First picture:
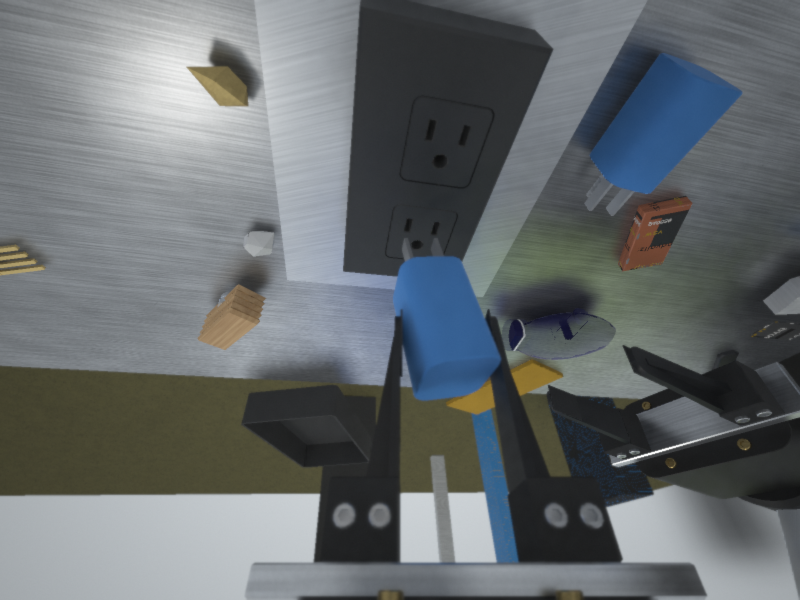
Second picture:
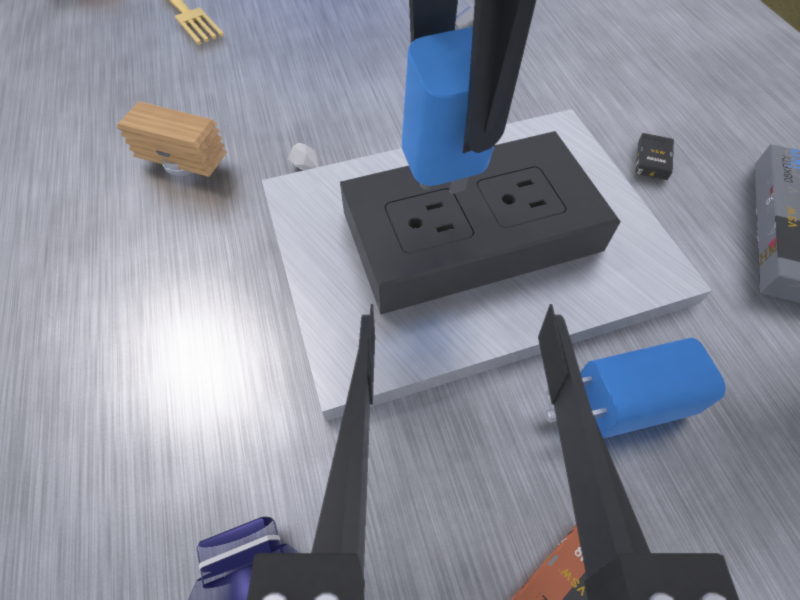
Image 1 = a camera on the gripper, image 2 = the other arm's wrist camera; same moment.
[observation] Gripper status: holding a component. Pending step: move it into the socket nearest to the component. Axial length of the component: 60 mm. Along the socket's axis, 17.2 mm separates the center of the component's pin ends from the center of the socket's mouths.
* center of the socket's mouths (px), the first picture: (419, 235)
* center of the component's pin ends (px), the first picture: (416, 252)
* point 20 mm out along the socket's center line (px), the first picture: (422, 266)
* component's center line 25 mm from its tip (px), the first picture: (430, 297)
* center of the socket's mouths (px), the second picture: (428, 219)
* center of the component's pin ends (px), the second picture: (439, 181)
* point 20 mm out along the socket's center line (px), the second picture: (431, 186)
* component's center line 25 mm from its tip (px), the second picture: (447, 139)
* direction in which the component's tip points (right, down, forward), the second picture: [-0.04, 0.39, 0.92]
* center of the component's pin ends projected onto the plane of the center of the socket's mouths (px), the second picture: (436, 210)
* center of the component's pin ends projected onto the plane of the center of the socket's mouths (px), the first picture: (414, 226)
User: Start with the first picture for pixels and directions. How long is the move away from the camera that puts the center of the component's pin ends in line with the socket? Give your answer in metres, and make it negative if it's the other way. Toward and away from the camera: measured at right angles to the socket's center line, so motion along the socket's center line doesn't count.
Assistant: +0.0059
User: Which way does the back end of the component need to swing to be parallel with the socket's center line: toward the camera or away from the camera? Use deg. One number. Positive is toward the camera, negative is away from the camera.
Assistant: +3
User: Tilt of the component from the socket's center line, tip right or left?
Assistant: left
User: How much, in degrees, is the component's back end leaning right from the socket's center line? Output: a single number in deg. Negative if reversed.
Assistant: +8
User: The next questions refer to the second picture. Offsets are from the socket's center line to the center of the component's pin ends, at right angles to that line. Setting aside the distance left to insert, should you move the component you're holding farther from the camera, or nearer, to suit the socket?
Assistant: Nearer
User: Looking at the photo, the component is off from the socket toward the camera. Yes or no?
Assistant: No
